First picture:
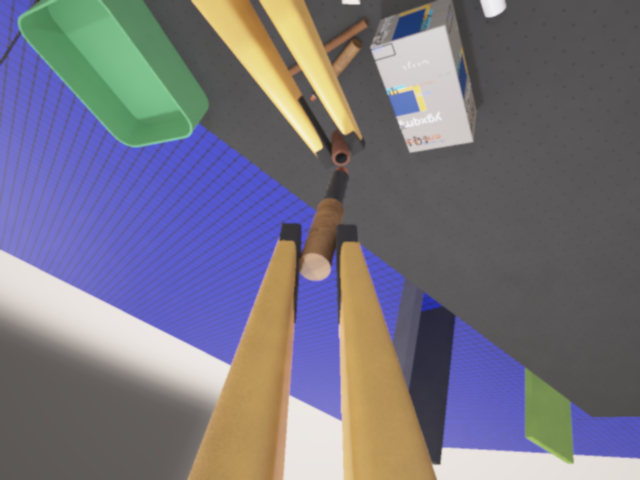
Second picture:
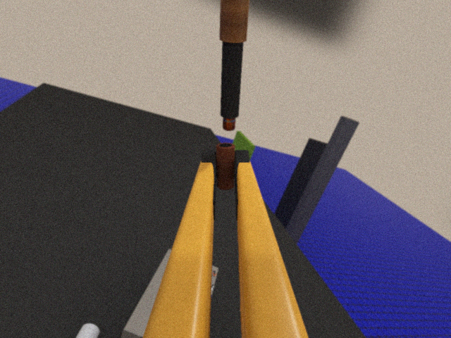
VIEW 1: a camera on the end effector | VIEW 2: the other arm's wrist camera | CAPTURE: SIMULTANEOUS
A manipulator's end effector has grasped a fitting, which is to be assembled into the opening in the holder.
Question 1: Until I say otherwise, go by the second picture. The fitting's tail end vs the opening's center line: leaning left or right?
Right
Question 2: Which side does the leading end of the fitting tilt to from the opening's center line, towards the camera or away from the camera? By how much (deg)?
Away, 13.6 degrees
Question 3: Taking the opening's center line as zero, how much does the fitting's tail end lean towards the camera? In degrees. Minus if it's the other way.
13.6
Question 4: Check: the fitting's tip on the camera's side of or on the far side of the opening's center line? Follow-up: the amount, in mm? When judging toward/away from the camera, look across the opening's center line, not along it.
Far side, 2.9 mm
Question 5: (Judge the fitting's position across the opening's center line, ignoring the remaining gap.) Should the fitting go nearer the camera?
Yes
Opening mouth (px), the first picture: [341, 158]
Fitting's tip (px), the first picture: [341, 172]
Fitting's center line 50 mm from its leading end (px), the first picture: [328, 217]
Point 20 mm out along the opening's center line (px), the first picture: [342, 179]
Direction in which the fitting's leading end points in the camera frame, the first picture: [0.16, -0.52, 0.84]
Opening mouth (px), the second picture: [225, 145]
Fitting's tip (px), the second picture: [228, 128]
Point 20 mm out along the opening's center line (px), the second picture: [225, 106]
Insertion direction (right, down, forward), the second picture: [0.00, 0.93, 0.37]
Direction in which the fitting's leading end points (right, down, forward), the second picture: [-0.04, 0.81, 0.58]
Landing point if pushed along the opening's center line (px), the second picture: [228, 143]
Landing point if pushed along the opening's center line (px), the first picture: [341, 163]
